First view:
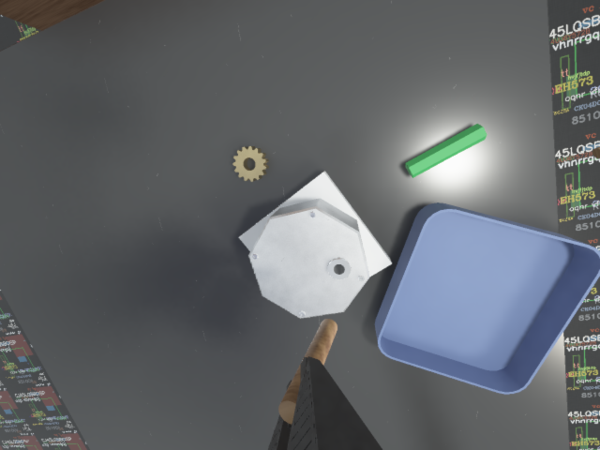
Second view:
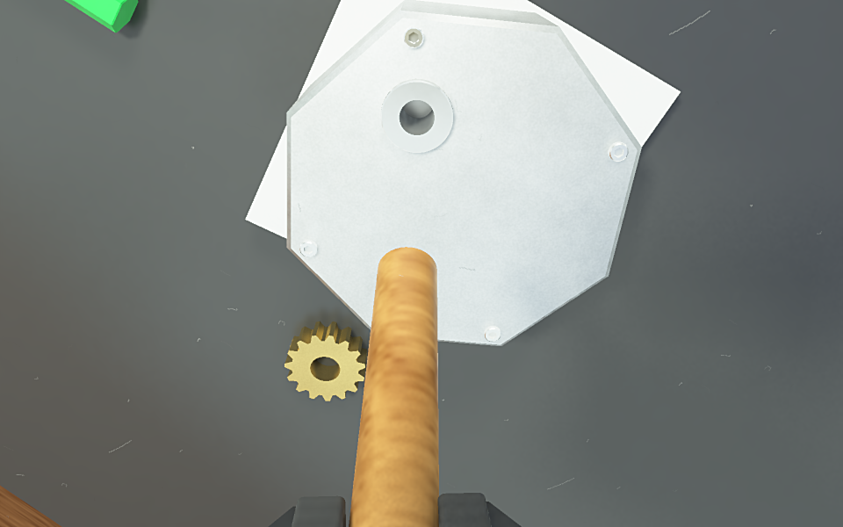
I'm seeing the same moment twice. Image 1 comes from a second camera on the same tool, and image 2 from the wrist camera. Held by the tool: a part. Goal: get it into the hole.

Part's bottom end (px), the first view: (329,326)
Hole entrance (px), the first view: (339,269)
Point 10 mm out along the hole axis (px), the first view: (338,274)
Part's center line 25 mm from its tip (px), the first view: (318,350)
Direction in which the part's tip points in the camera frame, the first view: [0.33, -0.17, 0.93]
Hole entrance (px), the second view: (416,117)
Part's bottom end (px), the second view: (407,270)
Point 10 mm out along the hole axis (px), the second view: (416,126)
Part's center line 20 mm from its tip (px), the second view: (403,355)
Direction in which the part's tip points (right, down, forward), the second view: [0.01, -0.62, 0.79]
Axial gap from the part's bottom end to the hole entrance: 90 mm
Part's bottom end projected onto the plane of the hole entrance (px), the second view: (415,134)
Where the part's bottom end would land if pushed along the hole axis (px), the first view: (334,266)
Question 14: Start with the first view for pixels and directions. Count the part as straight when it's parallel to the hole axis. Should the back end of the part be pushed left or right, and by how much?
Right, 10°
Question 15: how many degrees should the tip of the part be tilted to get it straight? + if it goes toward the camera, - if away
+5°
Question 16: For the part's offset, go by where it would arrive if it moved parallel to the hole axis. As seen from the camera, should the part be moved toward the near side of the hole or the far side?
far
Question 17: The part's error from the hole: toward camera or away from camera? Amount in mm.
Toward camera, 2 mm.
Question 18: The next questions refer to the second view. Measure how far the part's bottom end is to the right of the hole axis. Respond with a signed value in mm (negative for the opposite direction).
0
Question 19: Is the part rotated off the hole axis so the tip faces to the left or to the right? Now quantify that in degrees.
0°
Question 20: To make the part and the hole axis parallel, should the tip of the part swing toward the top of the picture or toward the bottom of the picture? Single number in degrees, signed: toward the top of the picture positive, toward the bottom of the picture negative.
-11
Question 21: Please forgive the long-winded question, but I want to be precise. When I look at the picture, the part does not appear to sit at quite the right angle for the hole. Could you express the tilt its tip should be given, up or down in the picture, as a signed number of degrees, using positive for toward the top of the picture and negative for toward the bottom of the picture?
-11°
